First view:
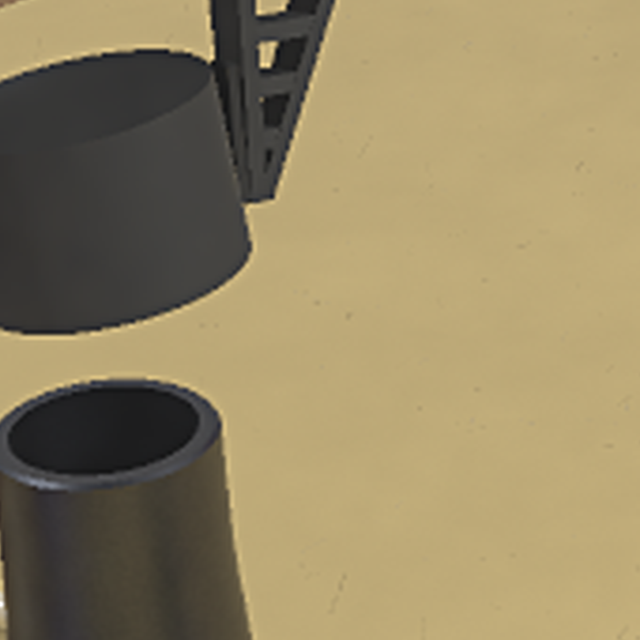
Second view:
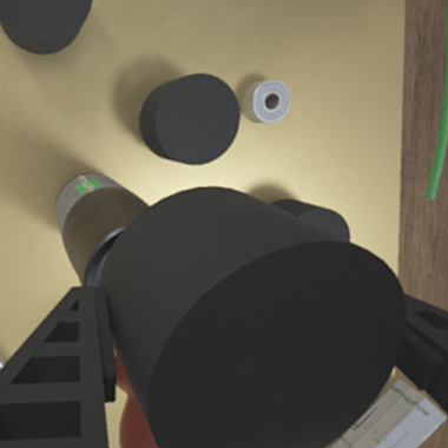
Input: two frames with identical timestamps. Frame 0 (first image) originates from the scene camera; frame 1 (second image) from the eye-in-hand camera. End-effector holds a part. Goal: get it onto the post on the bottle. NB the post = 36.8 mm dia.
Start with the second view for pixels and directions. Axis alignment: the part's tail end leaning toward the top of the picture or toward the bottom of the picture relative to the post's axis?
down
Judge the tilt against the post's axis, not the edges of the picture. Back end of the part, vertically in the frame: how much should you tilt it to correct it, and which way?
6°, up
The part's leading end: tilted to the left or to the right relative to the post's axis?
left
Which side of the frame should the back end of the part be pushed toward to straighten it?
Left
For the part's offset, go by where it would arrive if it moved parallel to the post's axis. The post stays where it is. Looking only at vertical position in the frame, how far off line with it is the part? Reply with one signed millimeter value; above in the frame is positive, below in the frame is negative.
+12.6 mm
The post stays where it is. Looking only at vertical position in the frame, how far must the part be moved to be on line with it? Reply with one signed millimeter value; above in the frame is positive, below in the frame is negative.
-12.6 mm
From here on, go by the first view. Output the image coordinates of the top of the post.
(103, 429)
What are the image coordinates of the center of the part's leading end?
(114, 276)
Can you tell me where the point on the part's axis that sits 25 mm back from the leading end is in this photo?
(76, 121)
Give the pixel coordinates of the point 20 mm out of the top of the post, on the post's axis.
(89, 312)
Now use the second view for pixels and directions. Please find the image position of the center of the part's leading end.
(194, 282)
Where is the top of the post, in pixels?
(145, 281)
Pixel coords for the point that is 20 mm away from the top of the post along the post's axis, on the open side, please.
(168, 313)
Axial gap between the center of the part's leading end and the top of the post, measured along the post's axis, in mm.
30.9 mm
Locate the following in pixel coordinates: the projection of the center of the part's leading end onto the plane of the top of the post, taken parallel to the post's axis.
(151, 240)
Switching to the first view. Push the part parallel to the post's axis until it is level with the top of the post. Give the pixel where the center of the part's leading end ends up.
(135, 461)
